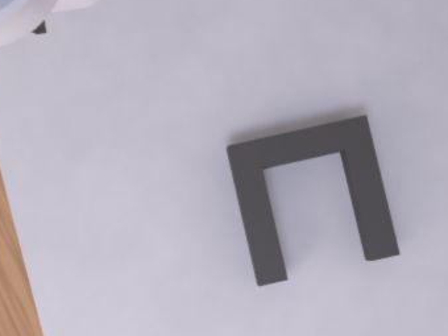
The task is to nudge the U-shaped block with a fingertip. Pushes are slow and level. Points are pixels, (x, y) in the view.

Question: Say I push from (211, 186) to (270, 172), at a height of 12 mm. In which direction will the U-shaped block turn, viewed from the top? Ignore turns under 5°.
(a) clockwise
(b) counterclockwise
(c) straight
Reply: a
